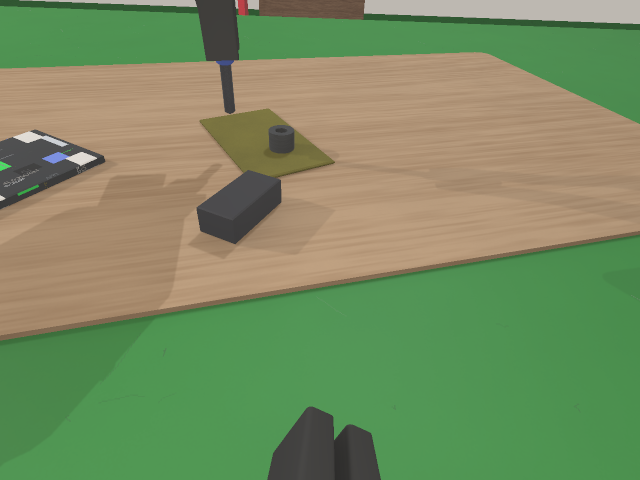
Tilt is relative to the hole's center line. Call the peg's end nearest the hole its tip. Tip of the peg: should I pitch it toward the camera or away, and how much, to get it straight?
Toward, 9°
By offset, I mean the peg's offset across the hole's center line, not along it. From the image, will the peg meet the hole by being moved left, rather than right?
No
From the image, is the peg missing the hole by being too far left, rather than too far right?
Yes
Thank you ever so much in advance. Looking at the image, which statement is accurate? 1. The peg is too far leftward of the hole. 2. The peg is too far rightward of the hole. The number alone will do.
1
